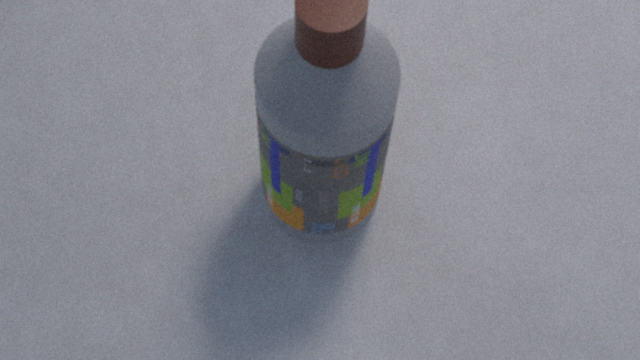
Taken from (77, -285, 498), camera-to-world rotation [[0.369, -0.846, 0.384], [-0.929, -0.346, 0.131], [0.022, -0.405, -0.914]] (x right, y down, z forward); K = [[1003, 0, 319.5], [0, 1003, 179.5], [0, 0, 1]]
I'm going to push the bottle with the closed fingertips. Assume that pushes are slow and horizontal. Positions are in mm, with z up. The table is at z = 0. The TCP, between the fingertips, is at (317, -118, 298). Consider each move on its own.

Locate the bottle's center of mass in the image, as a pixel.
(324, 127)

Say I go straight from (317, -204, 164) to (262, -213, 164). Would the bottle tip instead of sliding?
Yes.

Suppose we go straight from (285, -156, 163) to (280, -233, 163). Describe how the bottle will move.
It starts to tip over.
